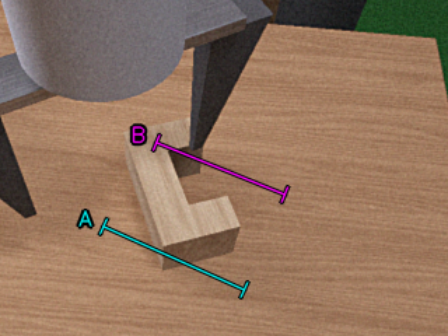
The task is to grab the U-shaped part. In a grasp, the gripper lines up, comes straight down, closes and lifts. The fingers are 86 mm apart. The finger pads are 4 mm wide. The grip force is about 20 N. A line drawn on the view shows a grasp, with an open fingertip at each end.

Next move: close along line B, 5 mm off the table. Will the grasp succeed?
No.
